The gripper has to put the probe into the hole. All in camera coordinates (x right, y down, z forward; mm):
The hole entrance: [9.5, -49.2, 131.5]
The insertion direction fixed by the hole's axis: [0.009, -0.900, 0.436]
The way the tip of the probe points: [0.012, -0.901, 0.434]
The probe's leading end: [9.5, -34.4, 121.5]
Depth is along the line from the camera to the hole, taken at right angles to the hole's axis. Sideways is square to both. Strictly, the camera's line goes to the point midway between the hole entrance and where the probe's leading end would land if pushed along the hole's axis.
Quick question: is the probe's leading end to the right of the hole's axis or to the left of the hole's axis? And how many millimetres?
0.4 mm right
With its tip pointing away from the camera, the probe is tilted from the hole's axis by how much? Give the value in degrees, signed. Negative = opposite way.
0
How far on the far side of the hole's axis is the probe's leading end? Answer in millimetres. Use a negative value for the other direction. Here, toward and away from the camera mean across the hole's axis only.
-2.5
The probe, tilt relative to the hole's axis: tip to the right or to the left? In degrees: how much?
0°
